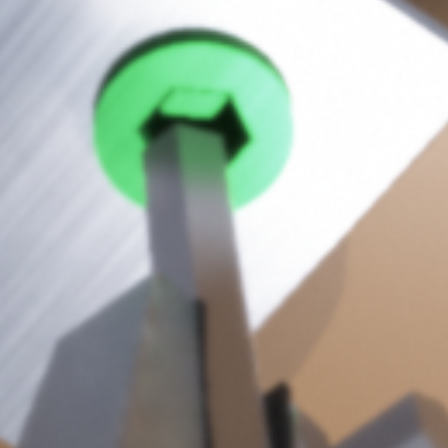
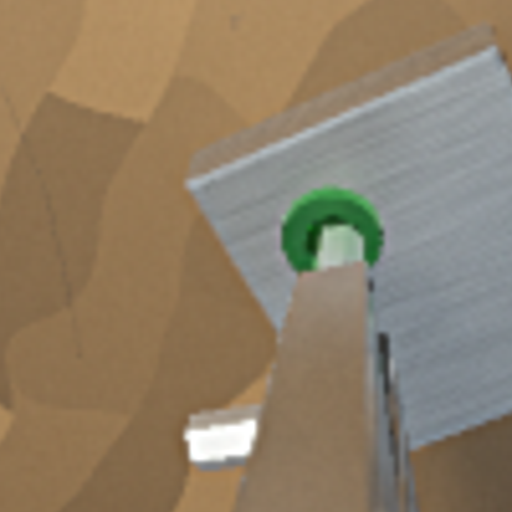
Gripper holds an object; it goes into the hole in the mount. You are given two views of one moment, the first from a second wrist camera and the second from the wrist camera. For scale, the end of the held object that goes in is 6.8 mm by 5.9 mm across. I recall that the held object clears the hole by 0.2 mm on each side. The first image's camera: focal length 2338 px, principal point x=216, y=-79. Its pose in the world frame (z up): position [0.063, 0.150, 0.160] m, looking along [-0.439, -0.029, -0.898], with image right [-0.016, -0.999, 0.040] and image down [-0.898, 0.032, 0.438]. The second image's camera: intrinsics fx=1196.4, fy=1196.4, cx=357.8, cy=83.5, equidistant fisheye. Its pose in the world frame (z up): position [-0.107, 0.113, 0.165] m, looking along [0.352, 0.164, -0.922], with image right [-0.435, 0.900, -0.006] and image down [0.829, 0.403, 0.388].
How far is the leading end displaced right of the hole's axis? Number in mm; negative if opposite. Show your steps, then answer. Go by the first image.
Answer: Leading end at x=184, y=159, hole at x=195, y=134
Gap along the axis ≈ 1.6 mm
Pushed straight in, it lands at x=183, y=148
Its miss has a component of 12.1 px left
Scale that way ≈ 13.79 px/mm
Offset = 12.1 / 13.79 = 0.9 mm
=> -0.9

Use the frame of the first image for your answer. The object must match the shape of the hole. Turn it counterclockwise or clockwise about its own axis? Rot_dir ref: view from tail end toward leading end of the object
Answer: Counterclockwise

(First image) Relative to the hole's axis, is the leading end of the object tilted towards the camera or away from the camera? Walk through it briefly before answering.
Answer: If it were straight, the object would be seen about 32° from end-on
It's seen about 34° from end-on
Its tail end leans 34 - 32 = 2° away from the camera, so its leading end points towards the camera
=> Towards

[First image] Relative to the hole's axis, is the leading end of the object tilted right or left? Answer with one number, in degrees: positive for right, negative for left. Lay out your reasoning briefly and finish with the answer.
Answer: Leading end at x=184, y=159
30 mm back along its center line: x=216, y=432
If it were straight, that would be at x=198, y=422
The difference has a component of 17.8 px right
At about 16.5 px/mm, that's 17.8 / 16.5 = 1.1 mm
Its tail end leans asin(1.1 / 30) = 2° that way, so its leading end points left
=> -2

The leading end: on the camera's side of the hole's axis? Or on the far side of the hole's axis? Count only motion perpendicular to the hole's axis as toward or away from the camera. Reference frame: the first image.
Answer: Far side

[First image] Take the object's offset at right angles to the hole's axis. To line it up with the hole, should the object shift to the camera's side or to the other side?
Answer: the camera's side
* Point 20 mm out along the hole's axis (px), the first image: x=205, y=294
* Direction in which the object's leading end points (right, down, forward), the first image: [-0.08, -0.46, 0.88]
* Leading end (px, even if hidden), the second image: x=340, y=242
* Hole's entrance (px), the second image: x=331, y=241
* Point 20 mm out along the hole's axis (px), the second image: x=328, y=318
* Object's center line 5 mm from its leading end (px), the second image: x=338, y=259
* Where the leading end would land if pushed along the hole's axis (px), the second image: x=340, y=237
